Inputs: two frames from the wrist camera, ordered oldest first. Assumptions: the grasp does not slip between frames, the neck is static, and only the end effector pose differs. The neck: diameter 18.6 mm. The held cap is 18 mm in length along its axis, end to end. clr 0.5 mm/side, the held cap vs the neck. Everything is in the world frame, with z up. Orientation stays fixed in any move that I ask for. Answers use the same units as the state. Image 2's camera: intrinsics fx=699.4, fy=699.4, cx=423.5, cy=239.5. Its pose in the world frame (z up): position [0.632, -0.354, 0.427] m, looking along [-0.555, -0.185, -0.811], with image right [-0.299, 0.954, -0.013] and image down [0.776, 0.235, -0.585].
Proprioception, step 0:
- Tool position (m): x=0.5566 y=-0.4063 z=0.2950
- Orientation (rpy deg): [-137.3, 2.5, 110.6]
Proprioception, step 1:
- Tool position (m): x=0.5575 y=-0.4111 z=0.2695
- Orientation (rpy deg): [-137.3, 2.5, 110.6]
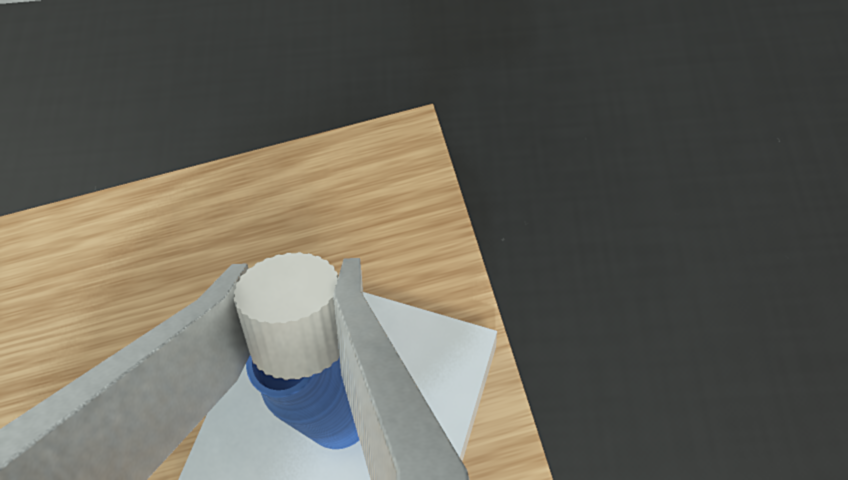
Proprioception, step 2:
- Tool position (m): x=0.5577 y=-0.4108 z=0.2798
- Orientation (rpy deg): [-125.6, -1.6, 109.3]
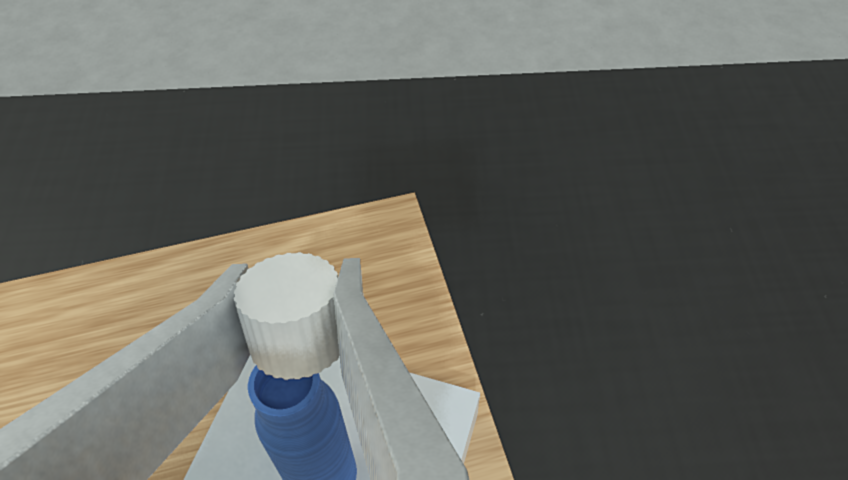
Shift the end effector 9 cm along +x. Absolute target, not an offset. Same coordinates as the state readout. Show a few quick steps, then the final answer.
Now at x=0.5577 y=-0.4108 z=0.2798
Move by x=0.0900 y=0.0000 z=0.0000
x: 0.5577 + 0.0900 = 0.6477
y: -0.4108 + 0.0000 = -0.4108
z: 0.2798 + 0.0000 = 0.2798
Answer: x=0.6477 y=-0.4108 z=0.2798
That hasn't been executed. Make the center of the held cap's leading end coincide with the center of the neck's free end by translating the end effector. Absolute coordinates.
x=0.5616 y=-0.4167 z=0.2615
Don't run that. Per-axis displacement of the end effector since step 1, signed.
x=0.0002 y=0.0003 z=0.0103
